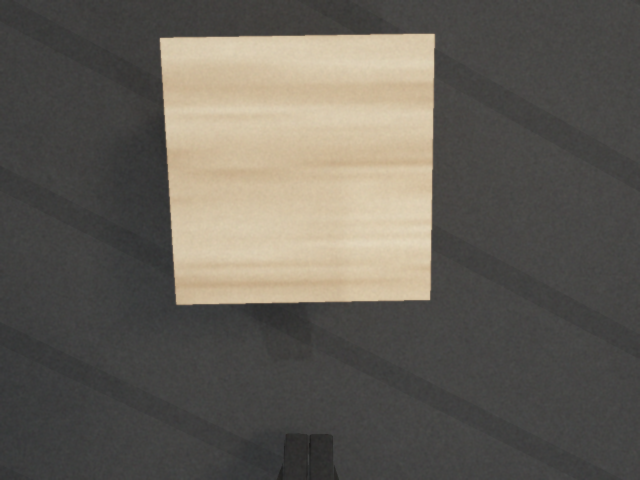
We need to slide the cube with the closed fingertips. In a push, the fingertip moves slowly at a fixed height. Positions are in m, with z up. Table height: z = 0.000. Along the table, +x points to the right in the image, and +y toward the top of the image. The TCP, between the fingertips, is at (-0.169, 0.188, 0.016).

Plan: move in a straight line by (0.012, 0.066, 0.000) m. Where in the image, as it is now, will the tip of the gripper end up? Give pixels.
(354, 200)

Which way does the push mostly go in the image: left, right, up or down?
up

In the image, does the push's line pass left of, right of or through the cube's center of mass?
Right of it

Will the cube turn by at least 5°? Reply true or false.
true
